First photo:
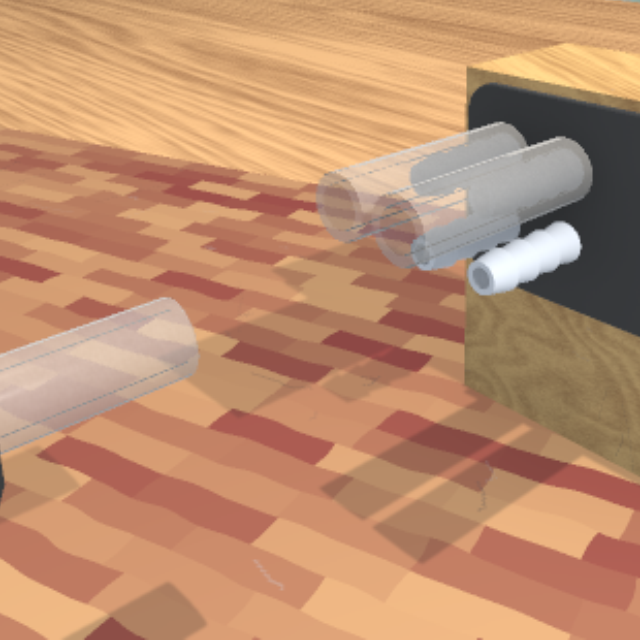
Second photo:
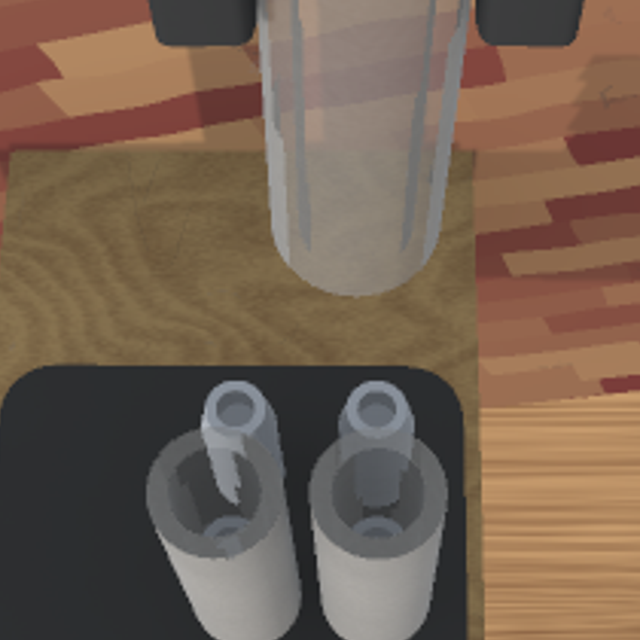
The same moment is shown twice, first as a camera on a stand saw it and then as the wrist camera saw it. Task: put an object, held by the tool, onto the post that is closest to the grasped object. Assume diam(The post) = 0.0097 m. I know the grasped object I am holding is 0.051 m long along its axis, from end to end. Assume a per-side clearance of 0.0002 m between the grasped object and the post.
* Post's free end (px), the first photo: (422, 254)
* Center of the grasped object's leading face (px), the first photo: (178, 336)
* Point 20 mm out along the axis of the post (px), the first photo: (354, 281)
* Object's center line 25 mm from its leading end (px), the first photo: (42, 387)
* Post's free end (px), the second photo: (376, 409)
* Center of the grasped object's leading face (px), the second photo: (355, 220)
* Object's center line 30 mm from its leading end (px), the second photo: (362, 36)
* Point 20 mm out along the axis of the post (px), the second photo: (377, 351)
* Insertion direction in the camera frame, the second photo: [0.00, 0.44, 0.90]
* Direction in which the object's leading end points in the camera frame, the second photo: [-0.02, 0.45, 0.89]
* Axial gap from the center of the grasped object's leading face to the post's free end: 63 mm
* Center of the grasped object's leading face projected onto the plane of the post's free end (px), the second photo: (358, 442)
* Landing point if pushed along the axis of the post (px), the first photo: (429, 239)
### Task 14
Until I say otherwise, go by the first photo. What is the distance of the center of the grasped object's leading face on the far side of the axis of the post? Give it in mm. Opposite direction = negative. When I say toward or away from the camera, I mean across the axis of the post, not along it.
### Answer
-4
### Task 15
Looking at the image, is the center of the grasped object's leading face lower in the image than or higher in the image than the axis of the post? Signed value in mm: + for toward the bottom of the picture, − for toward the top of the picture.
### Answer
-3
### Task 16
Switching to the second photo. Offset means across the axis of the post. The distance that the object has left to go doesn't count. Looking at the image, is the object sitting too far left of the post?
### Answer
Yes
